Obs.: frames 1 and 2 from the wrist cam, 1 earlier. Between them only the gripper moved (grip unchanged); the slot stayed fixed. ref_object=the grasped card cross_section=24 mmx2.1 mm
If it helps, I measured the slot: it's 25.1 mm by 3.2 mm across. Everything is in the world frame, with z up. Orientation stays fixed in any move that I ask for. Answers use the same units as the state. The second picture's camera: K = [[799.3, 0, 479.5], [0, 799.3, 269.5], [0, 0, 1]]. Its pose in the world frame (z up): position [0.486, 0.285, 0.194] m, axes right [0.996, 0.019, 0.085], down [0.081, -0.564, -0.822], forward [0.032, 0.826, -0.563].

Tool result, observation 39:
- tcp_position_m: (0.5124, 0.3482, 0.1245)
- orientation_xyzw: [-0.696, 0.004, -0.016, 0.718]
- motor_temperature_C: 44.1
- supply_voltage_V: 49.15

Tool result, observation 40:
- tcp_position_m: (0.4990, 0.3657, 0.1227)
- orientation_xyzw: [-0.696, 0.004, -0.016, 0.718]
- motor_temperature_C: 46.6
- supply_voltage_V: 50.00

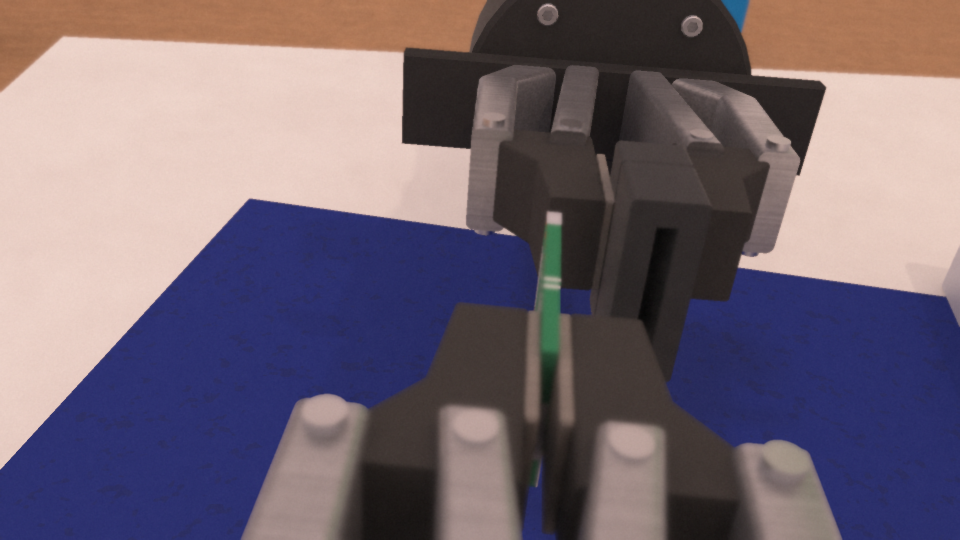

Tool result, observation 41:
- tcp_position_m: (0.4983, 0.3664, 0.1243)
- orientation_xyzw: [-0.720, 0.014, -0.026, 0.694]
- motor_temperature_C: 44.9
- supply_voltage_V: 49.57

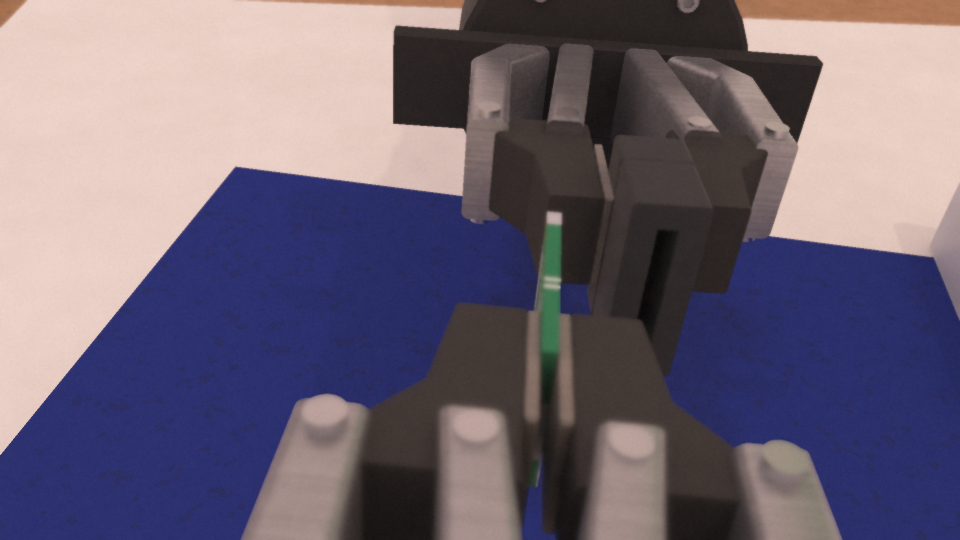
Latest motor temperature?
44.9 C
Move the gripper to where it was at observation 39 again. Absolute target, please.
(0.5124, 0.3482, 0.1245)
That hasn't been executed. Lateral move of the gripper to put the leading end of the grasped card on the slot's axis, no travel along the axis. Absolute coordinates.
(0.5159, 0.3664, 0.1219)
